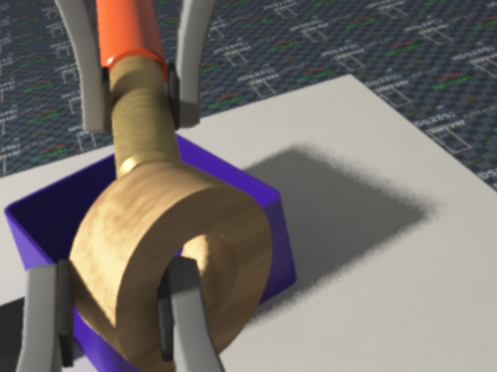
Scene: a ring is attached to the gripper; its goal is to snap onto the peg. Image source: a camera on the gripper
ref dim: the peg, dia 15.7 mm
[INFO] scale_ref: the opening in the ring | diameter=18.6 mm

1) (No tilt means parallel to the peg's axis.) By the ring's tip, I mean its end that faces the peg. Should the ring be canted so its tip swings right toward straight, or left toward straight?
Right

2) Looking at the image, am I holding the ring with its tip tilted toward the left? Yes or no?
Yes

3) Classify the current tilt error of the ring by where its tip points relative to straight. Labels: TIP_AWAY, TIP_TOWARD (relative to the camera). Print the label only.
TIP_AWAY

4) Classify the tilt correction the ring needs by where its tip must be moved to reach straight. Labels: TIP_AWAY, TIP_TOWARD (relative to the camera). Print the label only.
TIP_TOWARD

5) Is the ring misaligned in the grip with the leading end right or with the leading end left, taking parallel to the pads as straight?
Left

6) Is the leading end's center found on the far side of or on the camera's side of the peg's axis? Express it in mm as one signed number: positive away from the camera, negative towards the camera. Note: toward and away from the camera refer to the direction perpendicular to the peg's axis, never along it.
-7.8

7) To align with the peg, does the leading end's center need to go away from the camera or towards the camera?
Away
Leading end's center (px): (148, 248)
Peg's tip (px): (151, 182)
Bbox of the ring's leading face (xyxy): [67, 159, 218, 335]
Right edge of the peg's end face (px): (179, 179)
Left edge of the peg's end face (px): (124, 186)
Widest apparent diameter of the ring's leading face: 190 px
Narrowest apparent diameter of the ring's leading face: 132 px
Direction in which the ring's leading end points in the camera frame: [-0.55, -0.23, 0.80]
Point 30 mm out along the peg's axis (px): (165, 273)
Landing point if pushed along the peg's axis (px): (136, 156)
